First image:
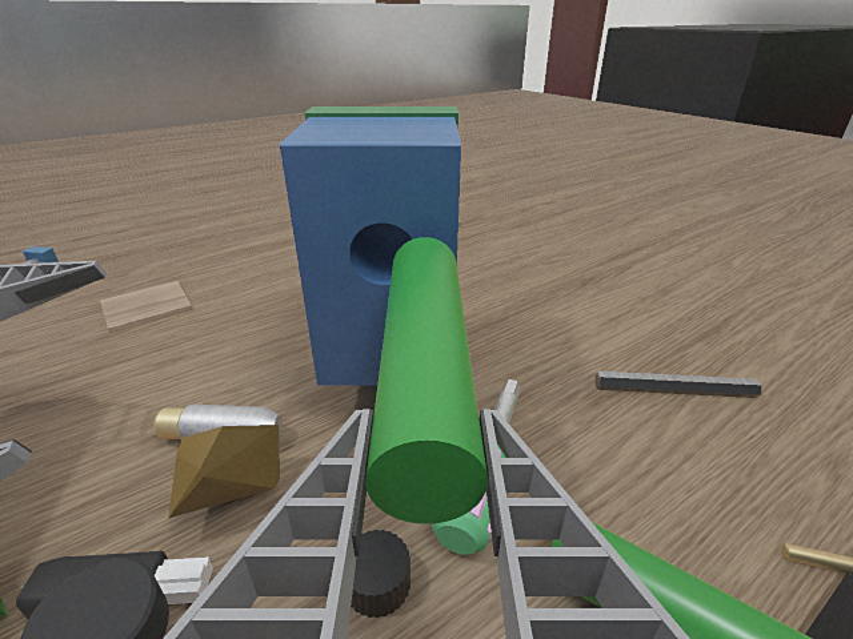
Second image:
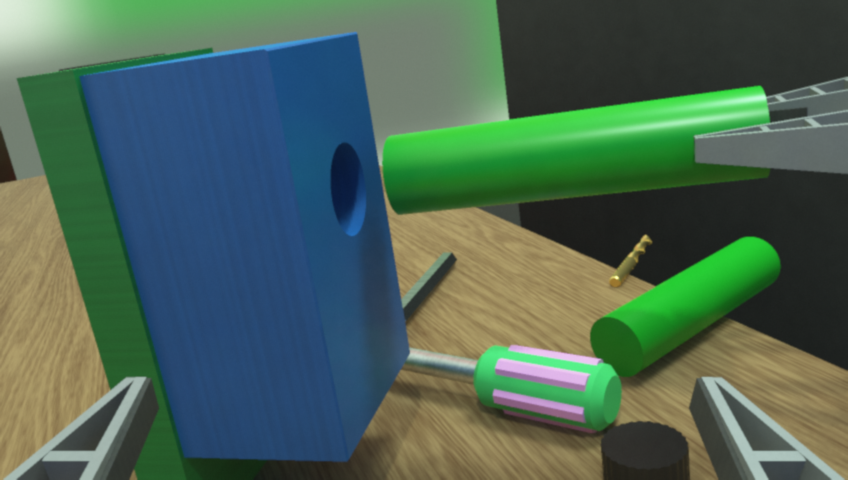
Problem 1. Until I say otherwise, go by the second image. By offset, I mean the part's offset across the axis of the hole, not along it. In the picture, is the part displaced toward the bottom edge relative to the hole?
No

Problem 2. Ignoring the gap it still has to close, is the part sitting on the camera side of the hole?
No

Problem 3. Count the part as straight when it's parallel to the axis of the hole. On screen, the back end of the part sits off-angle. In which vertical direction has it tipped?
Up
